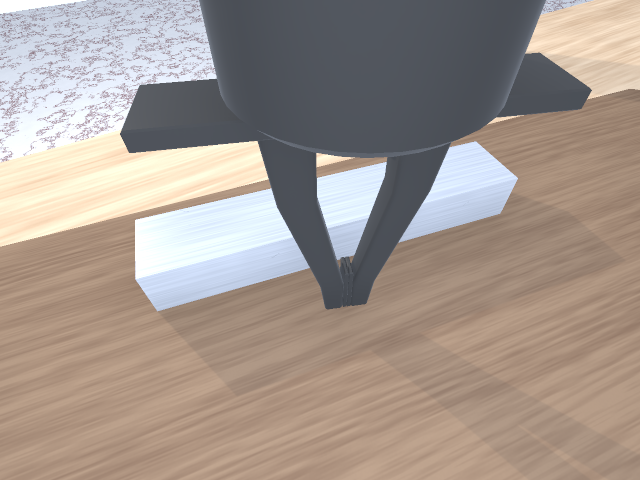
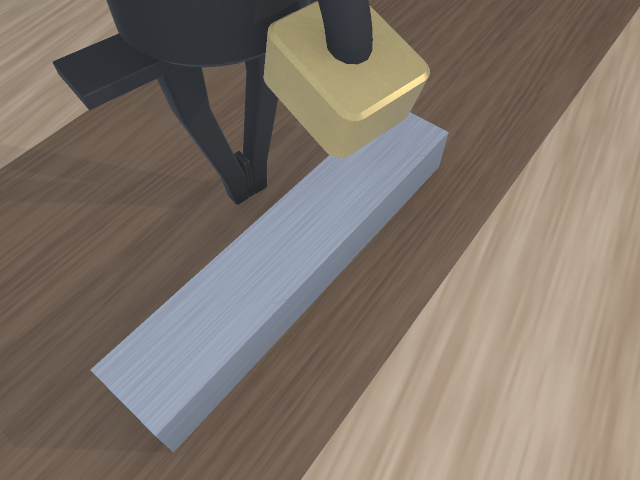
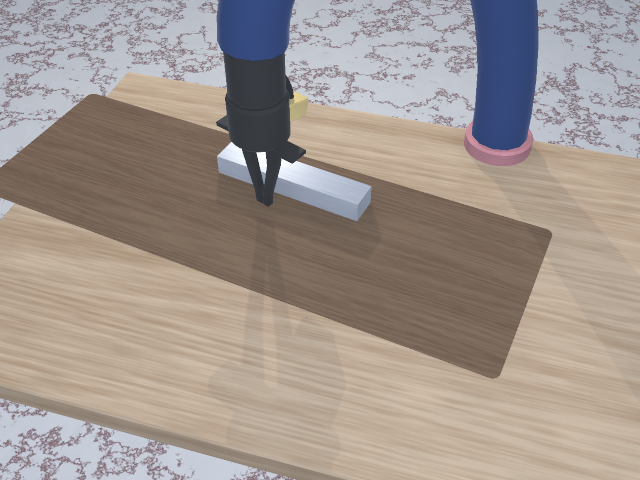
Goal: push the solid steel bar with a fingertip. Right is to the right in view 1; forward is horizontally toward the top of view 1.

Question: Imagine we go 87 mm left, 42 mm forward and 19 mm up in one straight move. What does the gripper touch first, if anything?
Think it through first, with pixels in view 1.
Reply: Path of the gripper's tip: [344, 298] to [174, 209]
Height above the table: 8 mm to 27 mm
After 33 mm, a finger hits the solid steel bar at [258, 246].
Answer: The solid steel bar
